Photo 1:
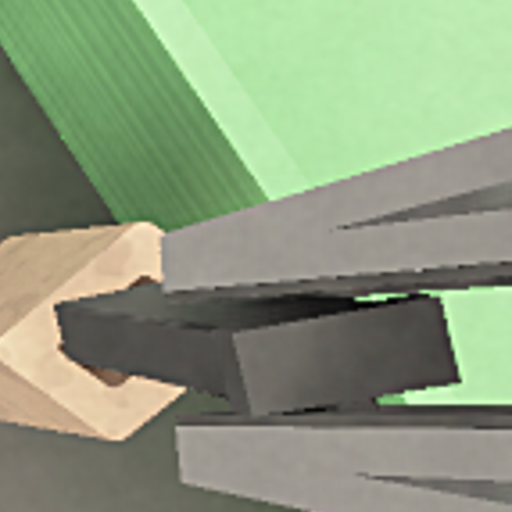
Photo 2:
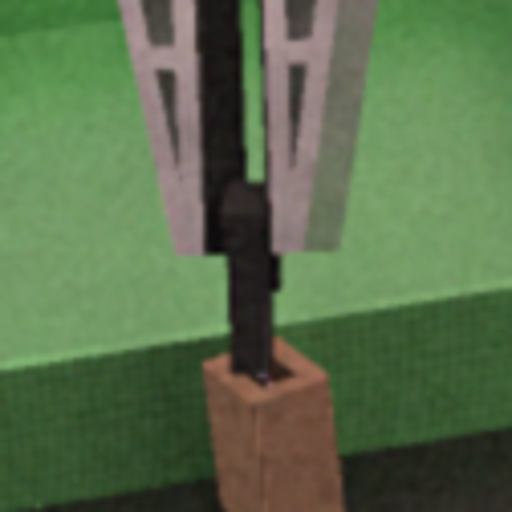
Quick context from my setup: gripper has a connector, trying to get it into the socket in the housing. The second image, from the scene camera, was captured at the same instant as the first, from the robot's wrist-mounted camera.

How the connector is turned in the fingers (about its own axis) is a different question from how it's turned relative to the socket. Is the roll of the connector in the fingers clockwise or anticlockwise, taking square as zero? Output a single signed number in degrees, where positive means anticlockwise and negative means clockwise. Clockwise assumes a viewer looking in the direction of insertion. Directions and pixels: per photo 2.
11

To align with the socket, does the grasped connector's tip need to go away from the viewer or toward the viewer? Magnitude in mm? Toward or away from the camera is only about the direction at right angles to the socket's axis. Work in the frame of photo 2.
0.8 mm away

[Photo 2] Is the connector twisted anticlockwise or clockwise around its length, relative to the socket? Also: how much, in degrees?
34 degrees clockwise

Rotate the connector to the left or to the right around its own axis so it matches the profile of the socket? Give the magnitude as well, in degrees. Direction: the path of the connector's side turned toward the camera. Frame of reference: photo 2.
34 degrees right

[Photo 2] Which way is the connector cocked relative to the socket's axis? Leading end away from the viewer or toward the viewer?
away

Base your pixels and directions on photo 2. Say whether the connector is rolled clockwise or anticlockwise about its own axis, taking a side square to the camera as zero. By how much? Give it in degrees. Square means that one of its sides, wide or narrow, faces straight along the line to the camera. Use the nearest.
Can't tell exactly from this view: probably between 17 degrees clockwise and 14 degrees anticlockwise. A closer look or another angle would help.

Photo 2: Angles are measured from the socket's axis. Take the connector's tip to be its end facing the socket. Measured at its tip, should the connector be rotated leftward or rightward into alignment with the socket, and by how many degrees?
Rightward, 5°

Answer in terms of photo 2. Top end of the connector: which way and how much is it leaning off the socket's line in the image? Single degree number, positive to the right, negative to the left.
5°

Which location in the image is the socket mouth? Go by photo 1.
[129, 332]

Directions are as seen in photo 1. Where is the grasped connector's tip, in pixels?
[121, 320]

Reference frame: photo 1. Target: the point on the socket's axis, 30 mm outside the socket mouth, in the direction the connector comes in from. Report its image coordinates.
[432, 342]

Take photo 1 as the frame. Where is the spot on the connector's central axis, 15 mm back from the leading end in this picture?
[249, 342]

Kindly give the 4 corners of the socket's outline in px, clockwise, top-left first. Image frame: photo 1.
[53, 347], [144, 272], [207, 315], [114, 391]

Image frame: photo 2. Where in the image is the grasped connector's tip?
[253, 362]

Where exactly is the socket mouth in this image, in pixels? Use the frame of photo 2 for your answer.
[264, 370]

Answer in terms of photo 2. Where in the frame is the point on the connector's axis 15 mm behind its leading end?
[249, 257]

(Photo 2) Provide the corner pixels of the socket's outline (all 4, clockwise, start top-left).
[232, 364], [267, 352], [297, 375], [261, 388]

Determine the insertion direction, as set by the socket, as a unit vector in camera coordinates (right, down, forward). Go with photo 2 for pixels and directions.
[0.07, 0.90, 0.43]

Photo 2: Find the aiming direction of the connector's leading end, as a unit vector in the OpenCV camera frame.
[-0.01, 0.90, 0.44]

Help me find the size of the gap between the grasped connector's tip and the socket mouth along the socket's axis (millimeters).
1.8

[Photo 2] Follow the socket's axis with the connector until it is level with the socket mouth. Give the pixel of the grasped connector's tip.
[254, 374]

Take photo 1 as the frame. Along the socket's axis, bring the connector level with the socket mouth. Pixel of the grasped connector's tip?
[108, 320]
